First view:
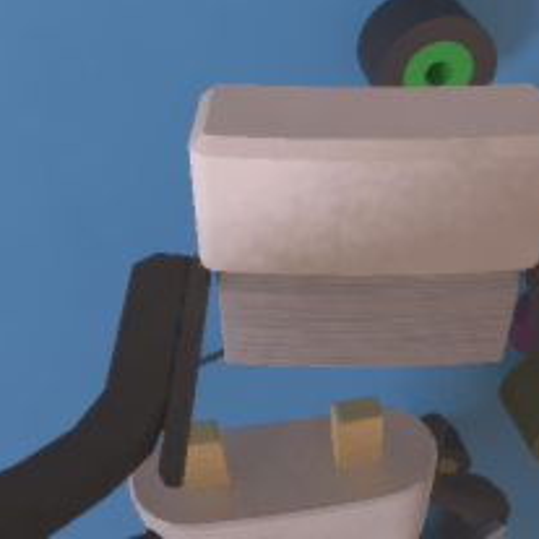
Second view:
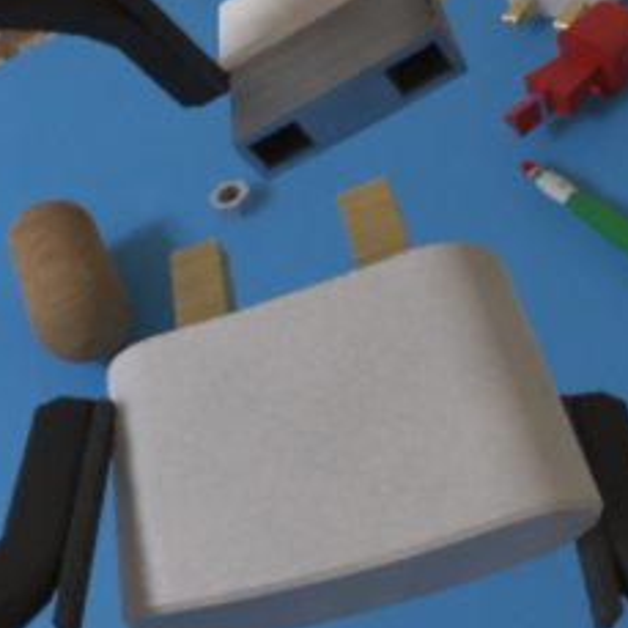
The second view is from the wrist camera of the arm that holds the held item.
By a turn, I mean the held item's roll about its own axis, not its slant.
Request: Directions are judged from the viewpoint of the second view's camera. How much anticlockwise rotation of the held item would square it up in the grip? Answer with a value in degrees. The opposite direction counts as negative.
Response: -21.1
